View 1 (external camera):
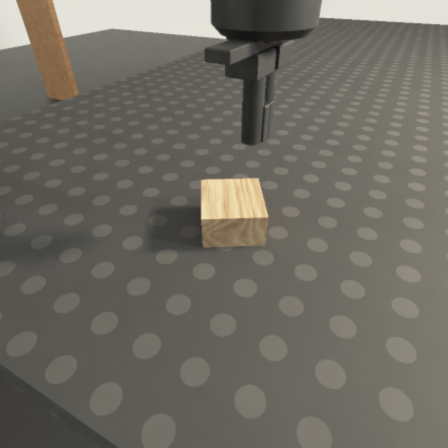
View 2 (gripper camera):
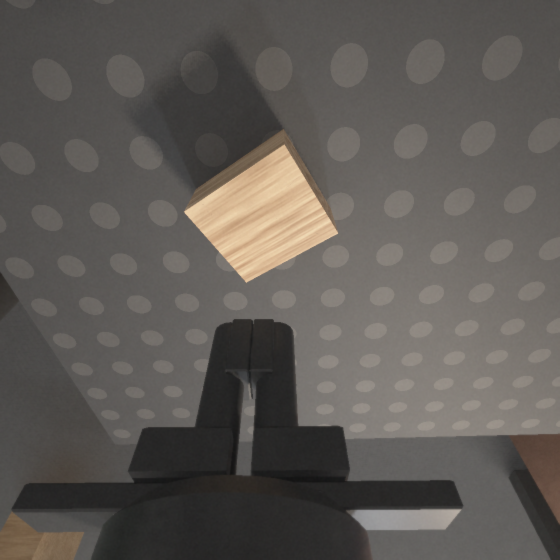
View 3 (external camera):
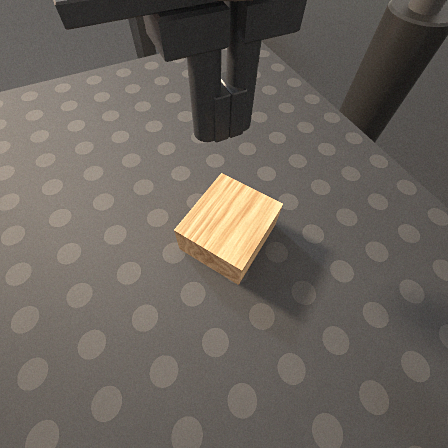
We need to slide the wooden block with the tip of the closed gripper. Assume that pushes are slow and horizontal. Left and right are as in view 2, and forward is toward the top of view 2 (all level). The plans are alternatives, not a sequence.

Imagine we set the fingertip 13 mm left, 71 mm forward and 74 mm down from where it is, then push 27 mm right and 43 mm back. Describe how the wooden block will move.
It slides, and turns clockwise by about 35° (seen from above).

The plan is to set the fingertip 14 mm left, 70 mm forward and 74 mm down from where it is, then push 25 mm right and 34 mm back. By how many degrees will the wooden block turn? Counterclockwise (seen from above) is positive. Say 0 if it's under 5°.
-29

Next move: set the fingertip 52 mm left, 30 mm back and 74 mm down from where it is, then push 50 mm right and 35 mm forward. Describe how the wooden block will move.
It slides, and turns counterclockwise by about 25° (seen from above).

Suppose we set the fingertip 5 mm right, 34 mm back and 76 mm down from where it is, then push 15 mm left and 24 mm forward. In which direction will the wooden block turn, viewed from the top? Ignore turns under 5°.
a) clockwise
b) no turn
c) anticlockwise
a

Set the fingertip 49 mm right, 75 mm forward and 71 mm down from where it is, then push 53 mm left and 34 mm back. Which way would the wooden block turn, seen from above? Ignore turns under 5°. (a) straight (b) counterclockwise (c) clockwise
b

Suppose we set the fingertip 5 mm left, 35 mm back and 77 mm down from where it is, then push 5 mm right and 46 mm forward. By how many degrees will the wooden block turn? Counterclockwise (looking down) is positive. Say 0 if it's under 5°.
-11

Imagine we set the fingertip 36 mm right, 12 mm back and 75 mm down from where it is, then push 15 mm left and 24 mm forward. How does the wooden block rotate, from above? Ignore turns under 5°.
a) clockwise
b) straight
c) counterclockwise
c

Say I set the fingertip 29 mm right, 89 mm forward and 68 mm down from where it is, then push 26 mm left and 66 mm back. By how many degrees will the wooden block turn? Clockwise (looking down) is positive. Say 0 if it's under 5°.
-9

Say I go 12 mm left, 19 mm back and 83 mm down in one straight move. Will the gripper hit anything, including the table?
Yes.
